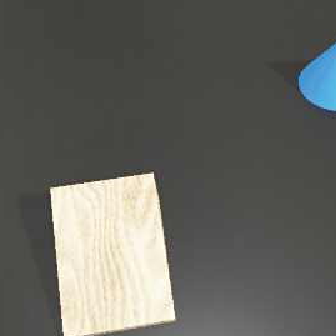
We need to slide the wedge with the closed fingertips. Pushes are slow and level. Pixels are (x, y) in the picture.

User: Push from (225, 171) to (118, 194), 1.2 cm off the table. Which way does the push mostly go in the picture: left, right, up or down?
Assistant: left

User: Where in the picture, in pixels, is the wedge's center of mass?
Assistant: (112, 240)

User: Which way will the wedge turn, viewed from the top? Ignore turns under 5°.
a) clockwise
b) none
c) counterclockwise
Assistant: c
